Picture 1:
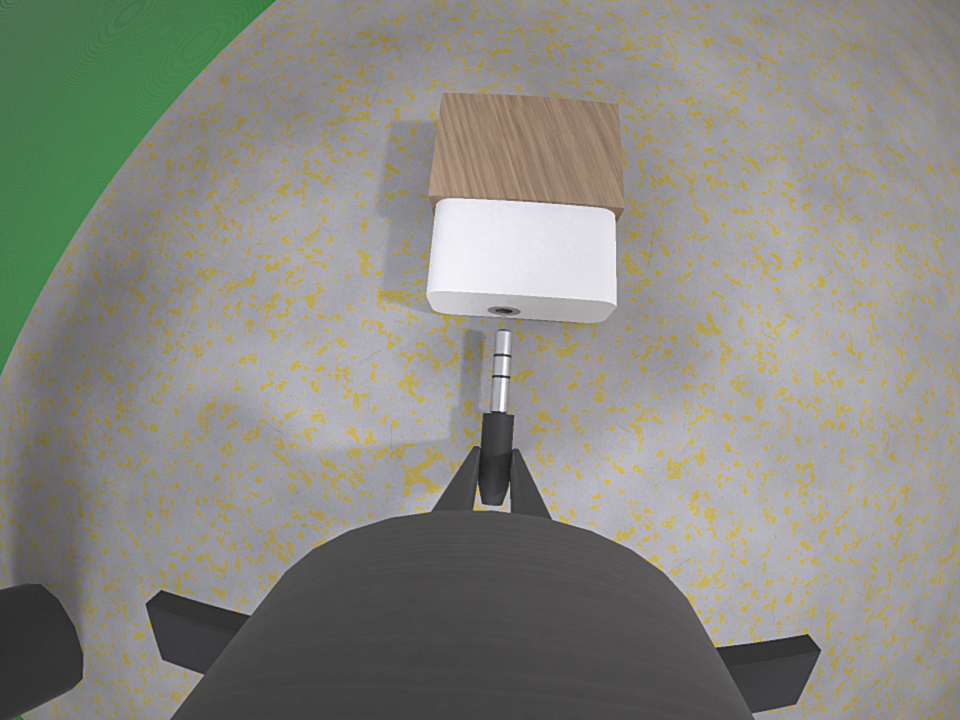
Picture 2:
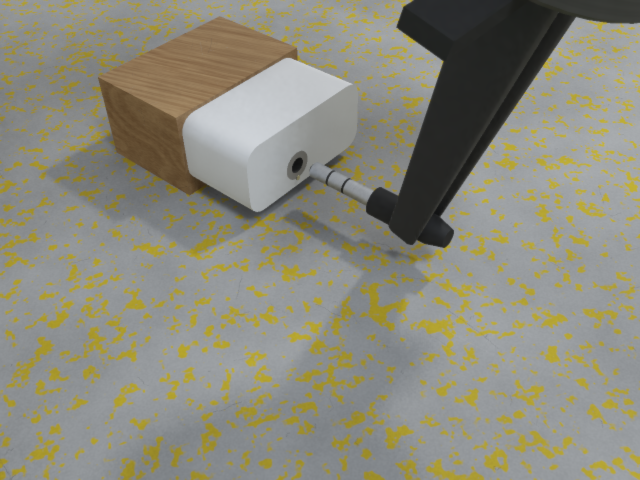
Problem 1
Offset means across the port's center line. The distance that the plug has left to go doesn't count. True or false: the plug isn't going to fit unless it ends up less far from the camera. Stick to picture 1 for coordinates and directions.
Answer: False
